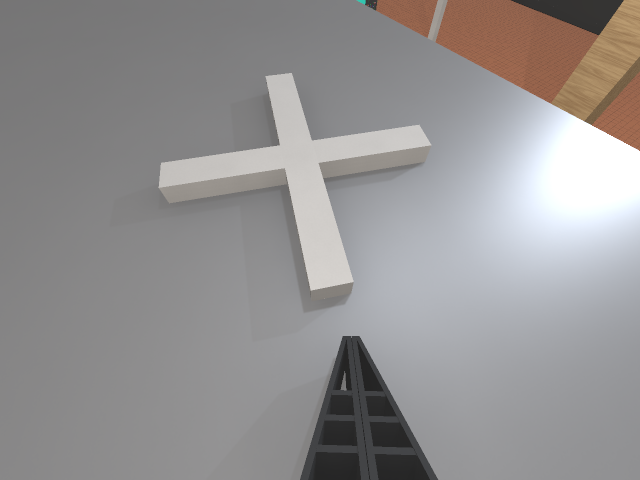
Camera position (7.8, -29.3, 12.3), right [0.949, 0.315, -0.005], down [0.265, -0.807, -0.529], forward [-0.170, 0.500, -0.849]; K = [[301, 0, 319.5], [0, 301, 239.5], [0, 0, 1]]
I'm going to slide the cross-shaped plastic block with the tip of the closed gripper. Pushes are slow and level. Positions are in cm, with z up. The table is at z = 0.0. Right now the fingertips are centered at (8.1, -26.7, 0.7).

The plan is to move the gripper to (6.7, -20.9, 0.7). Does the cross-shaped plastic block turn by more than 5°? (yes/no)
yes
